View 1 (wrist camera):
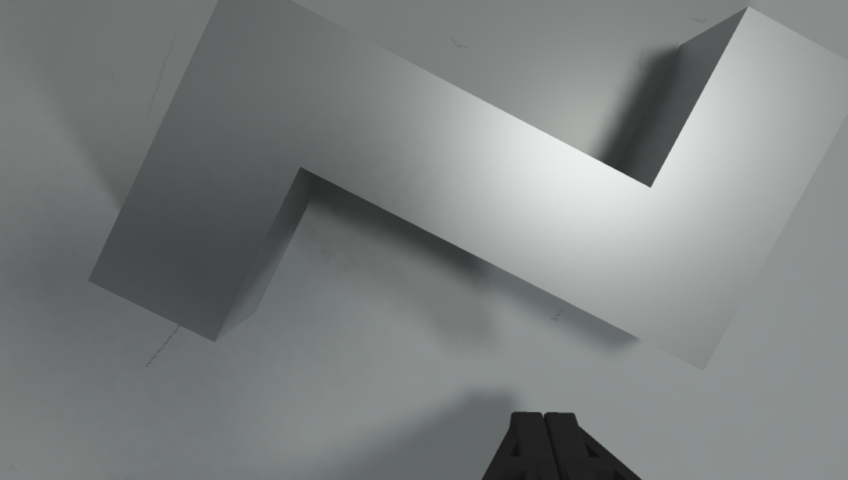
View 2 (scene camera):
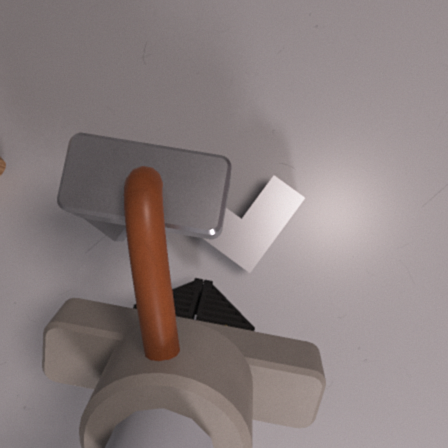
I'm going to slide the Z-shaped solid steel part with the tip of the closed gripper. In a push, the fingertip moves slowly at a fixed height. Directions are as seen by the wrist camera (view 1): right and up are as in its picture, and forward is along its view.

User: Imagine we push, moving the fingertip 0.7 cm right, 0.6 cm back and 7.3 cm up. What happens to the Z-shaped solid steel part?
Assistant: It slides, and turns counterclockwise by about 40° (seen from above).

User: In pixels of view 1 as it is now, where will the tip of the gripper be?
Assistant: [582, 56]

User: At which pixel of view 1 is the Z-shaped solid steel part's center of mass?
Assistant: [469, 179]

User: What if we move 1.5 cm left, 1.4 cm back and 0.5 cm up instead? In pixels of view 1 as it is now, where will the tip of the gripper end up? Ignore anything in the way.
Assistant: [466, 445]
